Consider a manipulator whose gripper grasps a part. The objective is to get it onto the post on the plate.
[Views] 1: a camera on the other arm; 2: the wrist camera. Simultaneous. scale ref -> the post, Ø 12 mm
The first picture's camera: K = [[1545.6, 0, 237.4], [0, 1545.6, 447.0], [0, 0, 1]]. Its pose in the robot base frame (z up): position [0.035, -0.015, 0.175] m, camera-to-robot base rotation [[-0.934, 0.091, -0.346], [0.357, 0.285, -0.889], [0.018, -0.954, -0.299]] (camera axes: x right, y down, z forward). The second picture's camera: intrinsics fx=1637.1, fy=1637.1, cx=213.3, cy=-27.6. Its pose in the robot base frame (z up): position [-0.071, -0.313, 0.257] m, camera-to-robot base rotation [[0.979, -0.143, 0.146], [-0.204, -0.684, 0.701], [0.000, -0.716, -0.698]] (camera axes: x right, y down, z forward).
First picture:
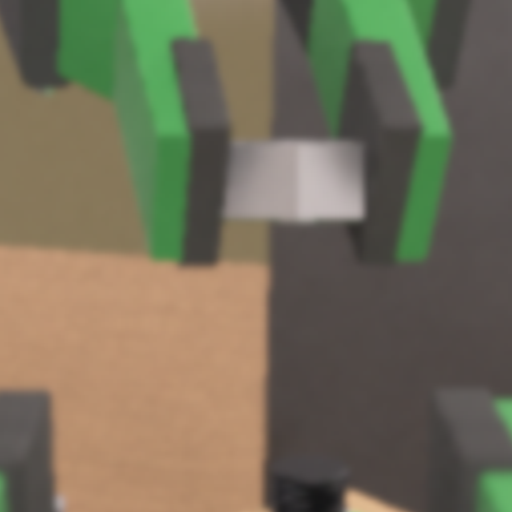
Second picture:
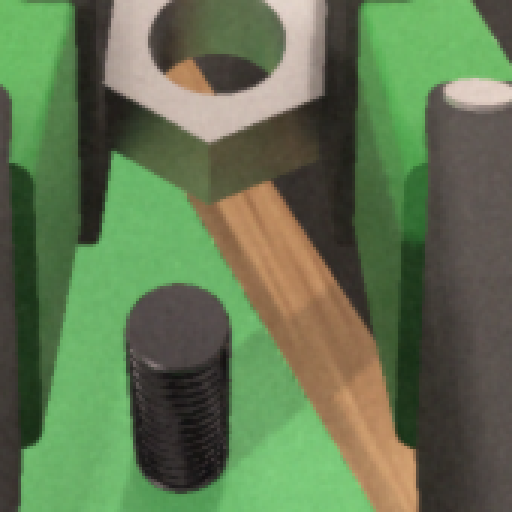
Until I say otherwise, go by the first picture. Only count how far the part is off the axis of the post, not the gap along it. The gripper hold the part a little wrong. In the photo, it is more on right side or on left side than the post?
Left side

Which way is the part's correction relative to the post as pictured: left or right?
Right

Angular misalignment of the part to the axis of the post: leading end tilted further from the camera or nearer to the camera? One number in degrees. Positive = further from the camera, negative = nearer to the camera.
-5

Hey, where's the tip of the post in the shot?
[309, 466]

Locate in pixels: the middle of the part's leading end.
[287, 216]

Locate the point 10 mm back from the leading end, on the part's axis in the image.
[288, 143]

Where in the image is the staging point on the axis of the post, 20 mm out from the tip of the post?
[314, 334]

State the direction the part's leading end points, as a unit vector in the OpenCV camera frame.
[-0.01, 0.98, 0.21]

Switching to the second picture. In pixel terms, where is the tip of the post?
[177, 325]

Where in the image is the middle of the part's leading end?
[217, 106]

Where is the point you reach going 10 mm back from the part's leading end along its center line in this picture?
[217, 40]

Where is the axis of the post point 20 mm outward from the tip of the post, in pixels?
[174, 213]

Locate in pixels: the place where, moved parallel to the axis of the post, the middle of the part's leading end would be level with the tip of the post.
[216, 327]

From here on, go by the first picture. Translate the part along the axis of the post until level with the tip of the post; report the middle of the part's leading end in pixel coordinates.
[280, 466]

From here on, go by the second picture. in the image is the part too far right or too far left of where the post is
too far right
